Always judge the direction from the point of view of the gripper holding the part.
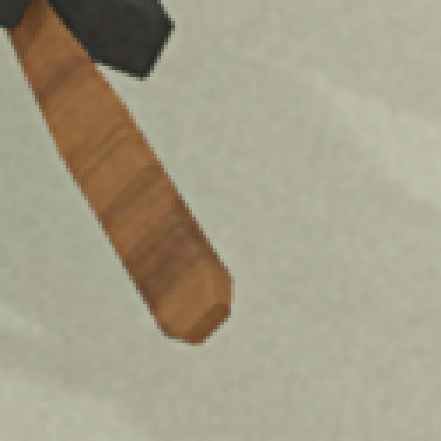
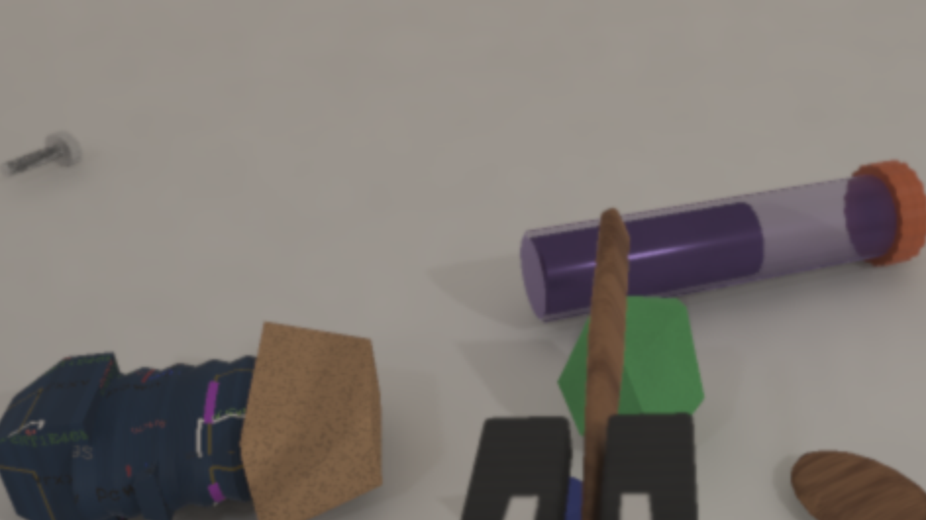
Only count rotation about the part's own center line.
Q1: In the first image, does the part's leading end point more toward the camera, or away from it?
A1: toward

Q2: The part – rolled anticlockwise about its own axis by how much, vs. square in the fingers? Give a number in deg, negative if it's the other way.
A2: +19.7

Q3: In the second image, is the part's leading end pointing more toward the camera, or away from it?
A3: away
